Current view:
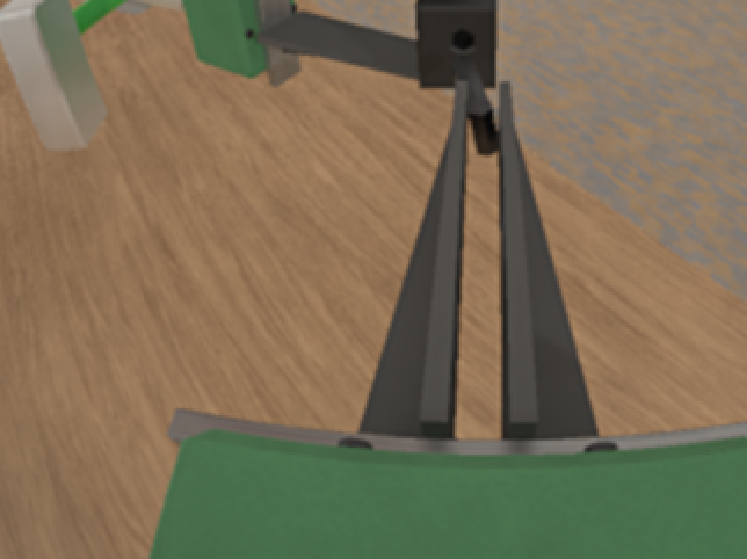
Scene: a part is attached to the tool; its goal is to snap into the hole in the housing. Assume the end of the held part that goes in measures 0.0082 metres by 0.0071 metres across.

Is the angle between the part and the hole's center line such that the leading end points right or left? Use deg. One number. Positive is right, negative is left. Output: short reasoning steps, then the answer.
Leading end at (461, 63)
30 mm back along its center line: (479, 112)
If it were straight, that would be at (457, 113)
The difference has a component of 21.8 px right
At about 3.41 px/mm, that's 21.8 / 3.41 = 6.4 mm
Its rear end leans asin(6.4 / 30) = 12° that way, so its leading end points left
Answer: -12

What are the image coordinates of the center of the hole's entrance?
(462, 42)

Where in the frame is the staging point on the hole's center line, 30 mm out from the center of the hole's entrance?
(459, 86)

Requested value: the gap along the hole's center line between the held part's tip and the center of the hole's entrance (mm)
12.8 mm

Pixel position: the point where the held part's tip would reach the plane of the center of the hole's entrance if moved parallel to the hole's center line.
(462, 45)
